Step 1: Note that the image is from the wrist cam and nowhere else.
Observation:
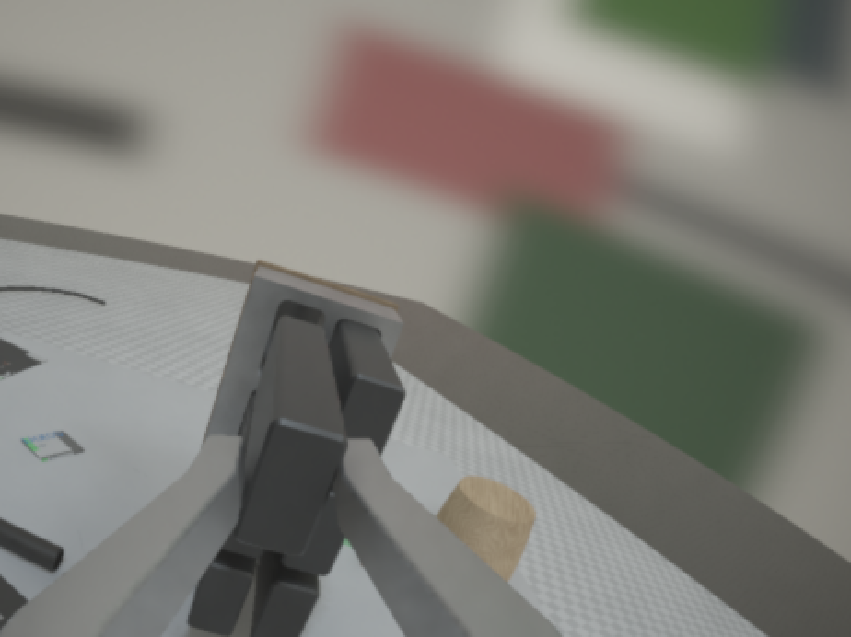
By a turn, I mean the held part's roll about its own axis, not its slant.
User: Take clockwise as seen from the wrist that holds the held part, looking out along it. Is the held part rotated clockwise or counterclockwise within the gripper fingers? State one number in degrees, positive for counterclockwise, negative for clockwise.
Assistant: -16
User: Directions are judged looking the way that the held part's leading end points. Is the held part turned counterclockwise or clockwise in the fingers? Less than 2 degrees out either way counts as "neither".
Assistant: clockwise
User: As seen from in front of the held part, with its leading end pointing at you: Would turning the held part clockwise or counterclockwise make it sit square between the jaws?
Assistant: clockwise
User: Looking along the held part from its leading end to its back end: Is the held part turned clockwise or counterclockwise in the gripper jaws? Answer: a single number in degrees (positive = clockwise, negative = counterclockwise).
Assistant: -16
